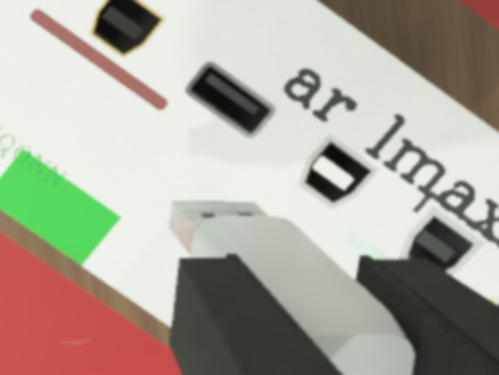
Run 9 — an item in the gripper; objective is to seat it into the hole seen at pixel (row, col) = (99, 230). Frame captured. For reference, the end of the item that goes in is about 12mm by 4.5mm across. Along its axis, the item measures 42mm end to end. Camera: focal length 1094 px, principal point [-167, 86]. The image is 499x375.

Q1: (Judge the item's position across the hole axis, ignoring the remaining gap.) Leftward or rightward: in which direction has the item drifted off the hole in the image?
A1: Leftward
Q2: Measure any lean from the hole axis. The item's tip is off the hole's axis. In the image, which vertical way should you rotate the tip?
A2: Down
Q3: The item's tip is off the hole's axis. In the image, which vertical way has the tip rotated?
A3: Up
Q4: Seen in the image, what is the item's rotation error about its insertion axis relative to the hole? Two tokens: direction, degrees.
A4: anticlockwise 34
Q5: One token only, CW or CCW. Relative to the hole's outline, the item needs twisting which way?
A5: CW
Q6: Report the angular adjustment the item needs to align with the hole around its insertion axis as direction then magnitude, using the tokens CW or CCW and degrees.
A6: CW 34
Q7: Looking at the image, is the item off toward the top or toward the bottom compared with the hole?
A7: It's off toward the bottom of the image.
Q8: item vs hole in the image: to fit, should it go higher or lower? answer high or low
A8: high
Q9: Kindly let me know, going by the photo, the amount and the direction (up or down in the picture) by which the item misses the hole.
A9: Down, 12 mm
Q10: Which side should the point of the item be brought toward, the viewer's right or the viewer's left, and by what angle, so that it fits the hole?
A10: The viewer's right, 5°
